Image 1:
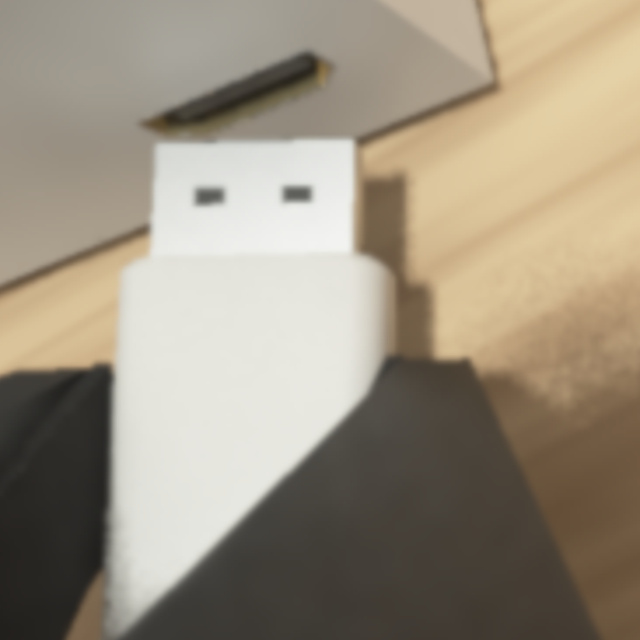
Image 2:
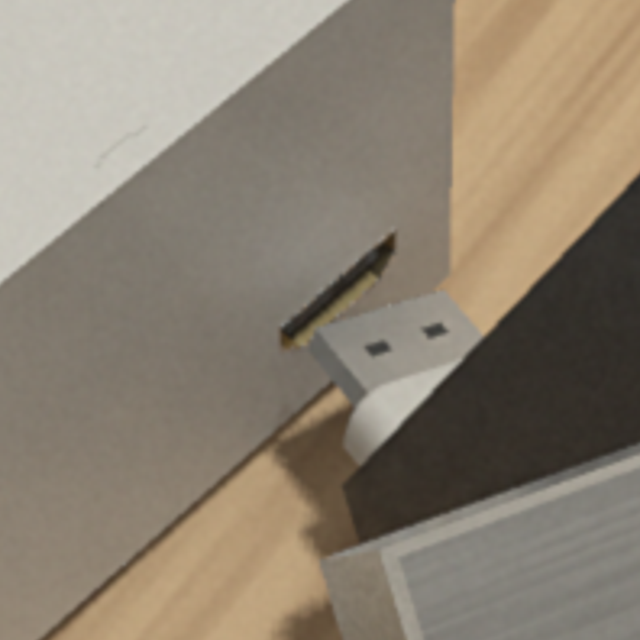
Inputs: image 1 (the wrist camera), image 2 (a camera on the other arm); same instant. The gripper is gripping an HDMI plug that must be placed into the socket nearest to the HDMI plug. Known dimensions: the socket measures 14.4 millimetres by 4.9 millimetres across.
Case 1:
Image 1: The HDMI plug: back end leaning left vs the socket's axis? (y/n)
yes
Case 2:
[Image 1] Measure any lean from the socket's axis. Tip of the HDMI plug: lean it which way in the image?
Left
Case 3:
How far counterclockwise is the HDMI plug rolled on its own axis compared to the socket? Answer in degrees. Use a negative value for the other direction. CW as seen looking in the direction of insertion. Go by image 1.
-19
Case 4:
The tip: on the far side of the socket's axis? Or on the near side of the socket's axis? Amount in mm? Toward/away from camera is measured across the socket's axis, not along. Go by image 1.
far side, 0.8 mm
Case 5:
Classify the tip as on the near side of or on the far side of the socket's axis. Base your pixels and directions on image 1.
far side
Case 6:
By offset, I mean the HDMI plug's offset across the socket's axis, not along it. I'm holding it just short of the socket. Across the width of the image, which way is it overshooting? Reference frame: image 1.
To the right.
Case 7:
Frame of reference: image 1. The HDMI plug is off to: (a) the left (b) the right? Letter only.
b
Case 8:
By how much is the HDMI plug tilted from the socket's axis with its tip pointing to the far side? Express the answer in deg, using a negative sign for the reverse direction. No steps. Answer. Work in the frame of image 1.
-6
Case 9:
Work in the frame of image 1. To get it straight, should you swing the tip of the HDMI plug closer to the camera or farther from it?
farther
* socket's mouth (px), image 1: (243, 99)
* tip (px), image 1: (265, 149)
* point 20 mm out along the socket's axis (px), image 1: (291, 354)
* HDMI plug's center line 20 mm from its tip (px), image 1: (255, 418)
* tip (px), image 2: (372, 325)
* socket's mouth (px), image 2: (339, 295)
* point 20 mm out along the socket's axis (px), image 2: (510, 424)
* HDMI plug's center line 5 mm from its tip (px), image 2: (404, 363)
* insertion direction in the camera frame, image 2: [-0.72, -0.60, 0.34]
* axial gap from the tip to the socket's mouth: 3.8 mm
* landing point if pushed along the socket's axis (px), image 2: (341, 301)
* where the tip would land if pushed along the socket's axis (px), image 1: (256, 103)
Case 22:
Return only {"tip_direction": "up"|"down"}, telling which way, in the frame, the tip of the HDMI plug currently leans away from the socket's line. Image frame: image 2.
{"tip_direction": "up"}
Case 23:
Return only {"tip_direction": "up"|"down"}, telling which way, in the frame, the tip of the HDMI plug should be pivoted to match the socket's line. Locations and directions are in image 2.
{"tip_direction": "down"}
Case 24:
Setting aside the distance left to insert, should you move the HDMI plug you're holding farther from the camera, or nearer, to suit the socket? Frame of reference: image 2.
Nearer
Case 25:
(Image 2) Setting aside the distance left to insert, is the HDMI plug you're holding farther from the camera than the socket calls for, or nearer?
Farther
